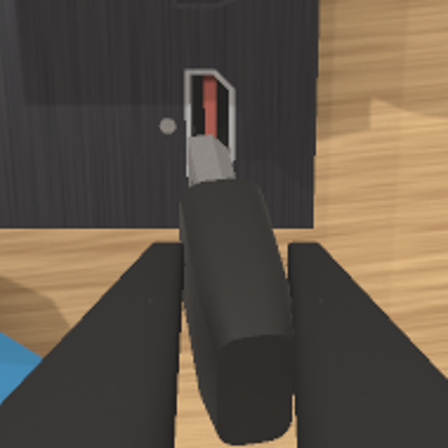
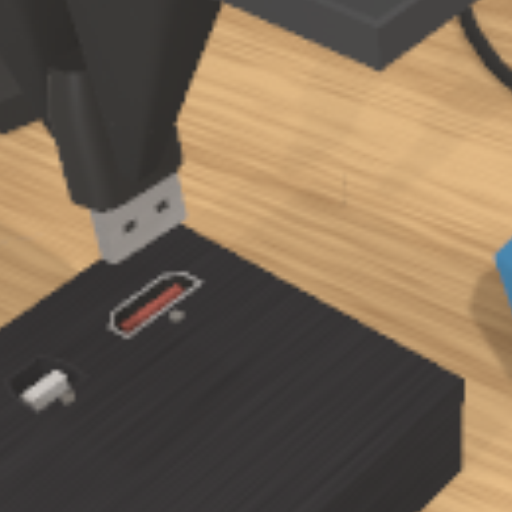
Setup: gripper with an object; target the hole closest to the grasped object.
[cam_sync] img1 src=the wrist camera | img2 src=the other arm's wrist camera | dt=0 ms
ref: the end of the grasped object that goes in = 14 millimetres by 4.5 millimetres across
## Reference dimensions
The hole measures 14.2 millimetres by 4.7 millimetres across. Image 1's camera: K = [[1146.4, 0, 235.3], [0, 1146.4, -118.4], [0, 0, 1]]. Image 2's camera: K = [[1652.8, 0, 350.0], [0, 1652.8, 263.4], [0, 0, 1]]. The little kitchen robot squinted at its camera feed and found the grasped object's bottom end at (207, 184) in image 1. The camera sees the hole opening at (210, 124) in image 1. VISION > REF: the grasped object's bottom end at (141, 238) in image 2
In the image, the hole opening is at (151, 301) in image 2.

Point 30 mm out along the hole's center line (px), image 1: (203, 296)
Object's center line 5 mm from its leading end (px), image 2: (134, 207)
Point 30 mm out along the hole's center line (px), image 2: (126, 134)
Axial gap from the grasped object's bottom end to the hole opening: 12.1 mm
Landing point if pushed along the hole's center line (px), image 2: (151, 302)
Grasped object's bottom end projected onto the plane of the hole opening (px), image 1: (210, 124)
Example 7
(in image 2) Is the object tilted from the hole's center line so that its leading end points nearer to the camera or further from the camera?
Nearer
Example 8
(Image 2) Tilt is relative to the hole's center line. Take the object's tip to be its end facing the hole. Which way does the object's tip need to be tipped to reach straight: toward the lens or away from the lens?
Away from the lens, by 9.3°.
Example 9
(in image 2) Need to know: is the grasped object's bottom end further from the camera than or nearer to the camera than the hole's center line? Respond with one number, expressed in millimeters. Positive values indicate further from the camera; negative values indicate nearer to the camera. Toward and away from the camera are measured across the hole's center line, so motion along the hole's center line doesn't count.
0.0
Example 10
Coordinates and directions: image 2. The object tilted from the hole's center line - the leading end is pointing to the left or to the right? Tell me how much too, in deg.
4.0° right
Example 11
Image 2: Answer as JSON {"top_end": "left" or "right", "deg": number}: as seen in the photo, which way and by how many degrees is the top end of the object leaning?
{"top_end": "left", "deg": 4.0}
